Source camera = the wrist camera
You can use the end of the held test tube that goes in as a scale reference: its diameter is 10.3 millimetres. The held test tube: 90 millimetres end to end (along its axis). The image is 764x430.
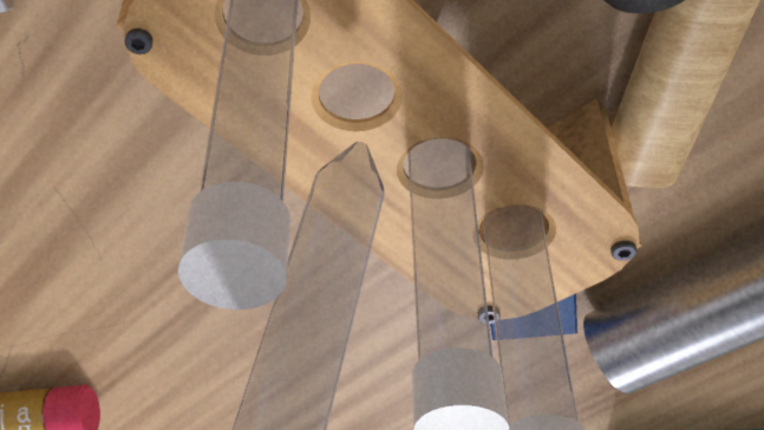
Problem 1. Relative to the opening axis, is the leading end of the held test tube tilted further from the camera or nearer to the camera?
further

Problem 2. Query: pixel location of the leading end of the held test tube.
(360, 148)

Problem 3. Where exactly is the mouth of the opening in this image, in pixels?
(356, 97)

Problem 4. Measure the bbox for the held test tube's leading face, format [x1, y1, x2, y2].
[351, 141, 368, 154]

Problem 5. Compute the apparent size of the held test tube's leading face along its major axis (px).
17 px

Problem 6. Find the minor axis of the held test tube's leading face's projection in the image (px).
13 px

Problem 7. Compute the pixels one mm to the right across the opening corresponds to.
6.4

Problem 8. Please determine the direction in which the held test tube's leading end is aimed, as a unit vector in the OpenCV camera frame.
[0.27, -0.66, 0.70]

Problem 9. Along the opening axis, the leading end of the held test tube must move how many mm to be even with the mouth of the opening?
11.9 mm

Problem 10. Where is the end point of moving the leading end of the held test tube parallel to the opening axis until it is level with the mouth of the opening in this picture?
(360, 97)
